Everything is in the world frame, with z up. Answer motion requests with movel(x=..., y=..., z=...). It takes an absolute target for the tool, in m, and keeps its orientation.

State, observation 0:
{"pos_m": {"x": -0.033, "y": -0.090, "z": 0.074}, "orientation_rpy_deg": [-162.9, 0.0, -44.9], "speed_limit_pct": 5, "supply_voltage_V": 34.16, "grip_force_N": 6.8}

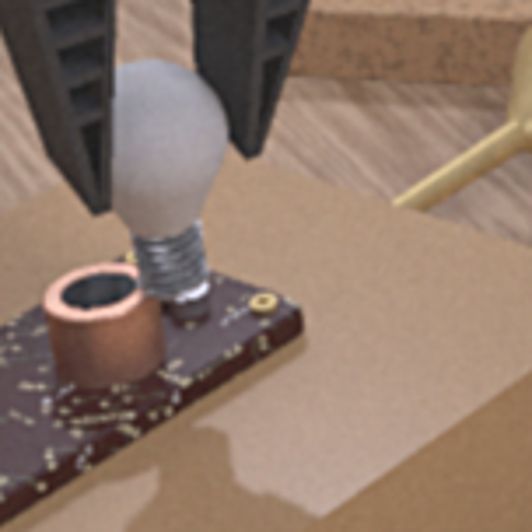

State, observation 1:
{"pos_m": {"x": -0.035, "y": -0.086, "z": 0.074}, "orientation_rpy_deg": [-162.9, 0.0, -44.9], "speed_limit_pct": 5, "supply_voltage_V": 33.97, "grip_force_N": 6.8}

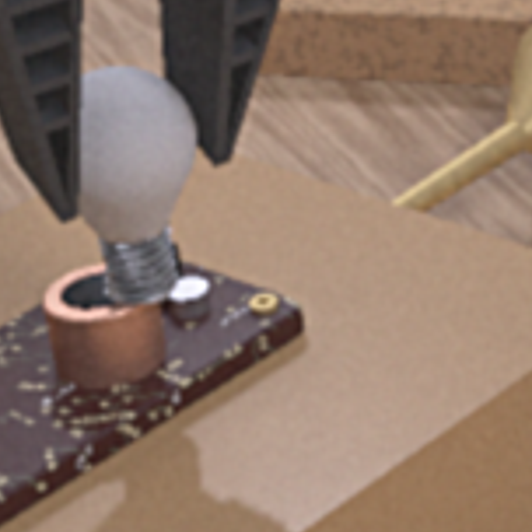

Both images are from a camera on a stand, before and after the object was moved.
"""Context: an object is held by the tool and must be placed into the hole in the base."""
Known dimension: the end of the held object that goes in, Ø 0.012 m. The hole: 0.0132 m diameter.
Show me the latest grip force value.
6.8 N
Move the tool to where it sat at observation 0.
movel(x=-0.033, y=-0.090, z=0.074)
